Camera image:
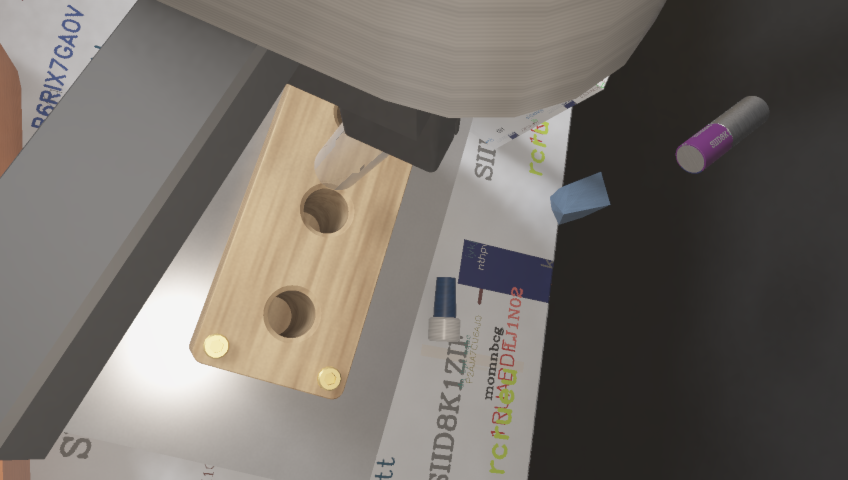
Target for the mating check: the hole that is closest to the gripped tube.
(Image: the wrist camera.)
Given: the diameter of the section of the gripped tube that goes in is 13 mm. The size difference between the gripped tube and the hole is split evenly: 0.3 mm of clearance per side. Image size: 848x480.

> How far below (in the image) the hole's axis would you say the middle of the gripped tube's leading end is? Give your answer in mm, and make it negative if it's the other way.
-9.7
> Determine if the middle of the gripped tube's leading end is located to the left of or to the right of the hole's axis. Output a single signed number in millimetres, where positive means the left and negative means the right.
0.6
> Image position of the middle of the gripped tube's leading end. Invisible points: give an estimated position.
(336, 168)
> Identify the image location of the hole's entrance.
(327, 210)
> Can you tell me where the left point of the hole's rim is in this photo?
(304, 208)
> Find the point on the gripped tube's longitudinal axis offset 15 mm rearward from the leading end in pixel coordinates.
(350, 154)
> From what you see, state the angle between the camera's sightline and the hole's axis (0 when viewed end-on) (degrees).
16
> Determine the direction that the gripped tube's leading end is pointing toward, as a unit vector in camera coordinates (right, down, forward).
[-0.36, 0.13, 0.92]
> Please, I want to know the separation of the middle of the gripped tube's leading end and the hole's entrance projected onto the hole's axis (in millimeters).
13.0
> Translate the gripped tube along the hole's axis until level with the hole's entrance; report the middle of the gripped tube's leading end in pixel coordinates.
(326, 178)
